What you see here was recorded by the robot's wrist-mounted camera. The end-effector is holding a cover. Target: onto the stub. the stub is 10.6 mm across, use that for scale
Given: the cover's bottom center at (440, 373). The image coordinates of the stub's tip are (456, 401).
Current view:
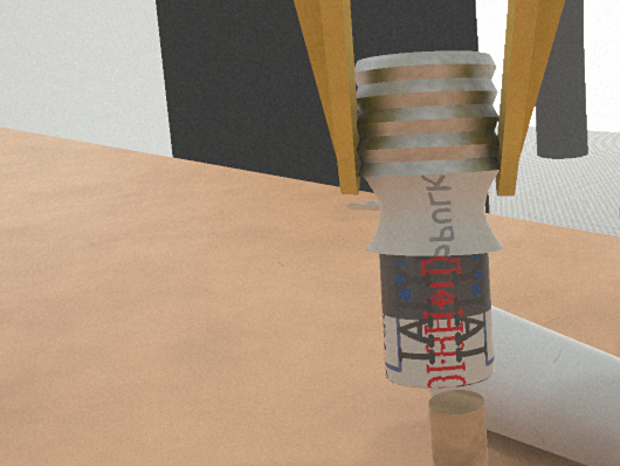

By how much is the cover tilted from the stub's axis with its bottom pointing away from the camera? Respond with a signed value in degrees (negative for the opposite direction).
-8

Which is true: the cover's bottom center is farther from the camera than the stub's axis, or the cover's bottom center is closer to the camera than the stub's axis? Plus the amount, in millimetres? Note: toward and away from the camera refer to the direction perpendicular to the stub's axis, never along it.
Closer, 6.2 mm

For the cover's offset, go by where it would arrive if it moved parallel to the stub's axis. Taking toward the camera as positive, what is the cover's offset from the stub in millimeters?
6.2 mm

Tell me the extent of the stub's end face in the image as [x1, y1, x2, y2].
[428, 389, 484, 414]

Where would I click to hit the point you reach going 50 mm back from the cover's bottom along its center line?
(425, 99)

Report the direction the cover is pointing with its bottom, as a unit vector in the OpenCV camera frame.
[0.05, 1.00, -0.03]

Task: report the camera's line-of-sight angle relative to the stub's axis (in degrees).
65°

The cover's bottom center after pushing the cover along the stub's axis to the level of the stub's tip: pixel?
(443, 417)

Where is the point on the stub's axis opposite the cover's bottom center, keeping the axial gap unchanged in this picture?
(453, 359)
